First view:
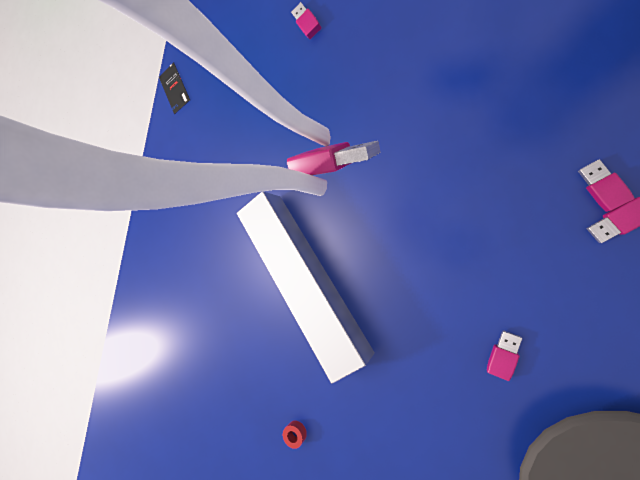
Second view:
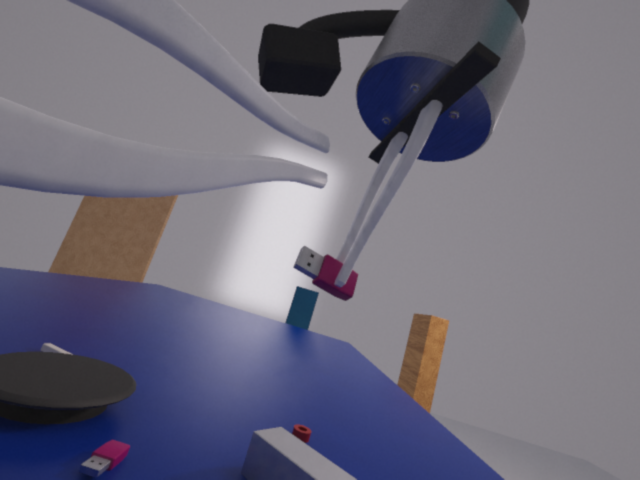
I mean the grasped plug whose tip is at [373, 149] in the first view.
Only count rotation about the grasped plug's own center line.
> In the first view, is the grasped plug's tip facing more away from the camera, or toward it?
toward
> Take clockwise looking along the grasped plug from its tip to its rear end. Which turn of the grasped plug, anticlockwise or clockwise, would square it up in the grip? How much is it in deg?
24.8 degrees clockwise
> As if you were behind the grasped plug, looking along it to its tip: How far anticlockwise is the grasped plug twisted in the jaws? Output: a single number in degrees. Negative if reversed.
-24.8
